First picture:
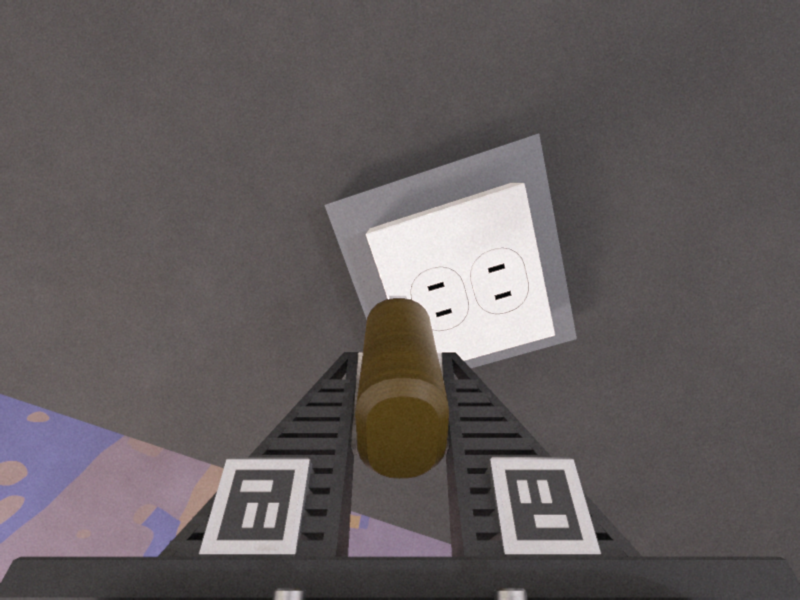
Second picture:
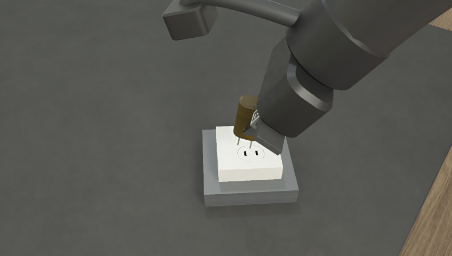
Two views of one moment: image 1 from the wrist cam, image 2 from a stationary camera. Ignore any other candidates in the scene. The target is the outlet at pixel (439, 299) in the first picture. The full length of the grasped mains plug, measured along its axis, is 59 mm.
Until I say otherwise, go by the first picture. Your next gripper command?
Swing the grasped mains plug's tail end 7° towards the camera, pivoting on its tip. Turn it 18° counterclockwise, as seen from its tail end. Shift the grasped mains plug 17.3 mm right and 7.8 mm away from the camera. Then guide it straight in.

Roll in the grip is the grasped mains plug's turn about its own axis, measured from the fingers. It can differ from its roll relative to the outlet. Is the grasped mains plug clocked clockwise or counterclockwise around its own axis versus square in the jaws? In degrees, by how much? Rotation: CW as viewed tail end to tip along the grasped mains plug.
0°

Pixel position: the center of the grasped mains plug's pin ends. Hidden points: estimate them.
(397, 313)

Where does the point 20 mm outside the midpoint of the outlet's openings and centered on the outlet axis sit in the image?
(445, 315)

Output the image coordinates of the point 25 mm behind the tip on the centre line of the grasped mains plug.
(399, 351)

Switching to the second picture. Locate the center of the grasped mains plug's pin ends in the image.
(244, 145)

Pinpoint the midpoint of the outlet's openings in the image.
(250, 153)

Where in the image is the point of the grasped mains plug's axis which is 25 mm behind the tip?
(248, 127)

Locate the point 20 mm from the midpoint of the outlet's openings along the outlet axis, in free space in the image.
(251, 140)

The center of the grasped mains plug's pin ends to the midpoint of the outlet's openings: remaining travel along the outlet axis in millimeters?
30.2 mm

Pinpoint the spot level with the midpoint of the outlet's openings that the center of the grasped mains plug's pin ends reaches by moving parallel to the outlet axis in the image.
(243, 164)

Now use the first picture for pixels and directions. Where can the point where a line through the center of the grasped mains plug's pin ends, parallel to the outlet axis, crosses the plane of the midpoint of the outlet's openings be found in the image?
(398, 289)
